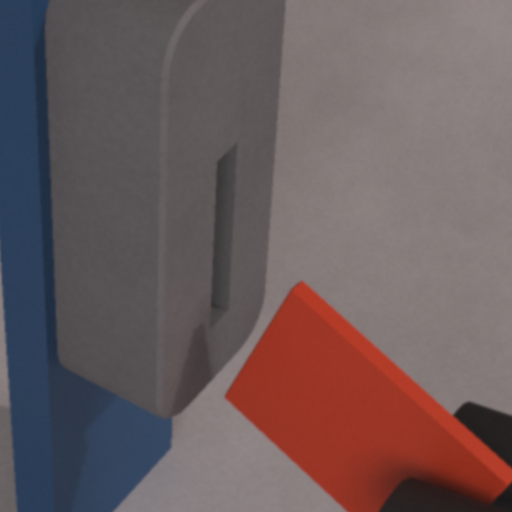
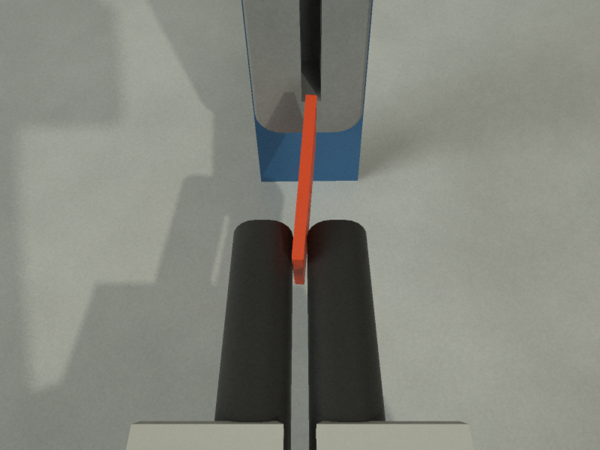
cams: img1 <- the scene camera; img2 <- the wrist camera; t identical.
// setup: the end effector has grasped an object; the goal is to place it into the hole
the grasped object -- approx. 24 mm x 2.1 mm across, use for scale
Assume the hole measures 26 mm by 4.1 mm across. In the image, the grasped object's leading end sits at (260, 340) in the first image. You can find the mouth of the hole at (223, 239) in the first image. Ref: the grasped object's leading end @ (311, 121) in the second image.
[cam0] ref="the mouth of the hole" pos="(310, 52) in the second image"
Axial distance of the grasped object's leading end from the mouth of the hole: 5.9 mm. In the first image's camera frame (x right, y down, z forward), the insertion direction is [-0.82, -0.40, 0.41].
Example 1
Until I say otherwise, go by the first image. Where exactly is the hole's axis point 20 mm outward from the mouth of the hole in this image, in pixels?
(376, 310)

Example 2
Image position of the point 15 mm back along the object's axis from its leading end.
(355, 427)

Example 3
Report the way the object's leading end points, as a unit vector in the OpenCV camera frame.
[-0.72, -0.66, 0.21]

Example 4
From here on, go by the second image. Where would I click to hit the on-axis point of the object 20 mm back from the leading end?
(303, 213)

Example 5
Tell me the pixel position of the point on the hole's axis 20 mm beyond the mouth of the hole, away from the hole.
(312, 127)

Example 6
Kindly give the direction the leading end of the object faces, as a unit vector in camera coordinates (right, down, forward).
[0.08, -0.96, 0.27]

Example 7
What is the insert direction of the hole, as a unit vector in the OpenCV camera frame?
[0.00, -0.82, 0.58]

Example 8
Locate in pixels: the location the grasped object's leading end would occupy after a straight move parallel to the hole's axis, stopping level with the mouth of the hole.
(310, 101)

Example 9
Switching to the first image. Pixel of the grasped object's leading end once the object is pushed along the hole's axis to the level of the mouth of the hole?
(219, 320)

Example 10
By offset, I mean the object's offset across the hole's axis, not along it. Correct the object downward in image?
No

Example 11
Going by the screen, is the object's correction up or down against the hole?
The correction is up on the screen.

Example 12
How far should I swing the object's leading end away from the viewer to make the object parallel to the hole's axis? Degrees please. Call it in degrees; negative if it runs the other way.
11

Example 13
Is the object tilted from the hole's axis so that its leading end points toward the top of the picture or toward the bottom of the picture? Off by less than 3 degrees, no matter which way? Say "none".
Up

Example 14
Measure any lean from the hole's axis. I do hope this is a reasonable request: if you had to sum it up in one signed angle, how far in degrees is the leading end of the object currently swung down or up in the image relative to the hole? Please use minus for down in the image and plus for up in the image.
+17°

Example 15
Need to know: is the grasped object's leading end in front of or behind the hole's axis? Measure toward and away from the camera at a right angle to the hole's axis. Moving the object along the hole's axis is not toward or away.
Behind

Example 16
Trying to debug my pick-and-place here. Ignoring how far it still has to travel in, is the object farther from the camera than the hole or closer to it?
Farther

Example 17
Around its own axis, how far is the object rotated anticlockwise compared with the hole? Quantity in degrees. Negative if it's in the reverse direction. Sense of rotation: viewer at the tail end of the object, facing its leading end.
-1
